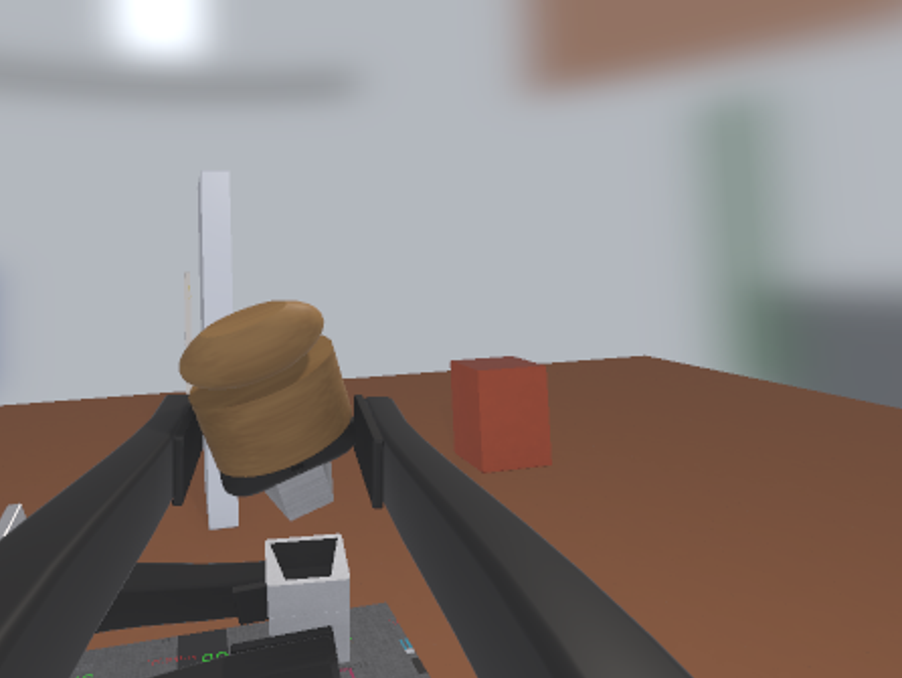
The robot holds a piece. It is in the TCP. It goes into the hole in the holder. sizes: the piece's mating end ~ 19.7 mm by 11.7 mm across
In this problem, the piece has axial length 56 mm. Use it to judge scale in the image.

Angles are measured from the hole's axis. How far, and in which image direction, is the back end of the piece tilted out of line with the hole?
13.6° to the left
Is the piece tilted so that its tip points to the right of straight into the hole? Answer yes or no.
yes
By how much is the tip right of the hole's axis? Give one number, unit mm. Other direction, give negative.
0.5
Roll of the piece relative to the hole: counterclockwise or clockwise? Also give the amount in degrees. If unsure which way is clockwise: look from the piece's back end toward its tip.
Counterclockwise, 11.3°
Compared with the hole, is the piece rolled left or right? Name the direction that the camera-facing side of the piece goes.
Right
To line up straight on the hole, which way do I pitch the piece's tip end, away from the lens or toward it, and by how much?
Toward the lens, 3.0°
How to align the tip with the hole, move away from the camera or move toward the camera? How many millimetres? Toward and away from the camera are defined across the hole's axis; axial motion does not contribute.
Away, 5.0 mm
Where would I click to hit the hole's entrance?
[305, 558]
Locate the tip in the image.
[305, 495]
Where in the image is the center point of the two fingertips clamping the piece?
[278, 420]
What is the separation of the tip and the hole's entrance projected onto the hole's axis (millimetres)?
27.5 mm
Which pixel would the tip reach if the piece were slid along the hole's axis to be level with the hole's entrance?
[308, 574]
